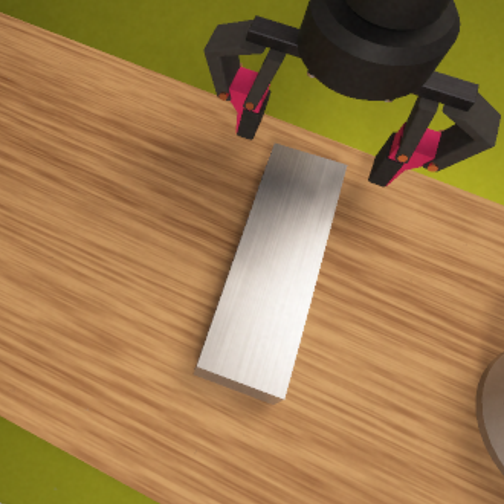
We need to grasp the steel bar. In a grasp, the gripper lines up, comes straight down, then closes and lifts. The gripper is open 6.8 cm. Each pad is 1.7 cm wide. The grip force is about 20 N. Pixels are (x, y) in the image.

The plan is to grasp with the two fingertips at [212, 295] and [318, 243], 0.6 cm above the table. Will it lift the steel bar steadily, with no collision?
No
